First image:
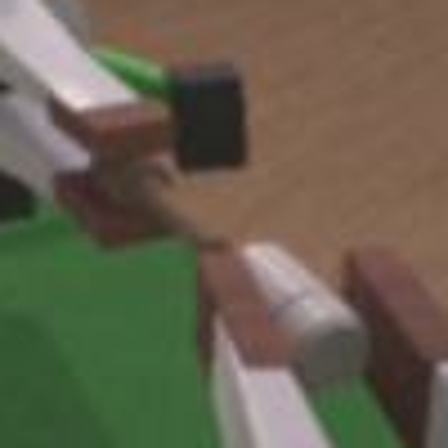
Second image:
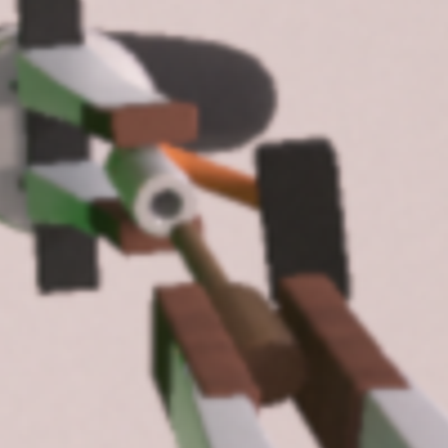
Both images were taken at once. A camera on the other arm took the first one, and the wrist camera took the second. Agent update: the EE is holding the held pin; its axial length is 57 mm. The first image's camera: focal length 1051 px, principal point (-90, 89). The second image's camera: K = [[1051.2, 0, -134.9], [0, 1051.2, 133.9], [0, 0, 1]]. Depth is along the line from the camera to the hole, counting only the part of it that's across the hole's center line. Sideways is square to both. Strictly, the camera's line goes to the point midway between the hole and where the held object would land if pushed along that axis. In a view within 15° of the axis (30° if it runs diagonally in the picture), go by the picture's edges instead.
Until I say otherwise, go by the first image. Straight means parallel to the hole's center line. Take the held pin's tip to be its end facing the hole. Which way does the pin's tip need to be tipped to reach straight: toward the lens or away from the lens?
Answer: Away from the lens, by 3.5°.
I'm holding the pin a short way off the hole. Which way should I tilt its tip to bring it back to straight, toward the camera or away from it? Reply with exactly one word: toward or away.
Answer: away
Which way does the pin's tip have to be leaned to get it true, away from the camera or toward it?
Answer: Away
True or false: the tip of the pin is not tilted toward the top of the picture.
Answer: False
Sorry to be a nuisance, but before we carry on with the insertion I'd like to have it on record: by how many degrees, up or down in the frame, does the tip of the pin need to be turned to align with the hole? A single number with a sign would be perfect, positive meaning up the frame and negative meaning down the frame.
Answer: -2.5°
